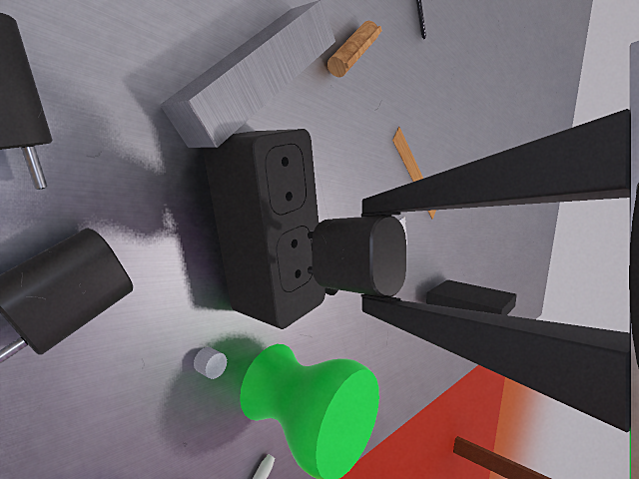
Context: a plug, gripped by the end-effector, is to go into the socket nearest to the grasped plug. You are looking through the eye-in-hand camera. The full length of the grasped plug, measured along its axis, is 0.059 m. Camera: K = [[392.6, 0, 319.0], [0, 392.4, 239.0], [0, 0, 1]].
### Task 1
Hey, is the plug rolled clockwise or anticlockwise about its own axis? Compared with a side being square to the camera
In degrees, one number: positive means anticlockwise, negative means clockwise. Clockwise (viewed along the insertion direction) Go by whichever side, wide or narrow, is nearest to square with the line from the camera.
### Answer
3
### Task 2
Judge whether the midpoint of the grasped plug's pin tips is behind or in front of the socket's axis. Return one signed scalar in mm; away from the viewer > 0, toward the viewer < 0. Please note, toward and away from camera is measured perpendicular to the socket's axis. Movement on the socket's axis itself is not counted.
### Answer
-7.0
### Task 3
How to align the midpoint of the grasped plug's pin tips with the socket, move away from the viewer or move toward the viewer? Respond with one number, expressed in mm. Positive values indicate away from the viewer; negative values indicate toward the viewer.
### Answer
7.0
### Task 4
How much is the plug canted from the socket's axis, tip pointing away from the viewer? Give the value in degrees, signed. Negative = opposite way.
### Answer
16
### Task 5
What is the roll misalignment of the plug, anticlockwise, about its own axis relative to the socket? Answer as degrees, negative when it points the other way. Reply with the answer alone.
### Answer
-17
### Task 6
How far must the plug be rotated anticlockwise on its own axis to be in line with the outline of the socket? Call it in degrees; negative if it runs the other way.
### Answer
17
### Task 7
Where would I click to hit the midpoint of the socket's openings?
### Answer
(296, 258)
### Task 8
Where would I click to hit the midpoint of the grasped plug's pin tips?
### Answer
(310, 252)
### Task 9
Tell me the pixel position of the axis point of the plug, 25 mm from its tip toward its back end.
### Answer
(338, 253)
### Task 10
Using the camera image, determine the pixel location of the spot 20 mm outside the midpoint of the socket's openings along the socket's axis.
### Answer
(322, 265)
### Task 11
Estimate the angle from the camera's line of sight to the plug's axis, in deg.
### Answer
35
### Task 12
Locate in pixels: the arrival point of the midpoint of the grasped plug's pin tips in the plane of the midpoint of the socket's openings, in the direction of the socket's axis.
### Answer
(290, 248)
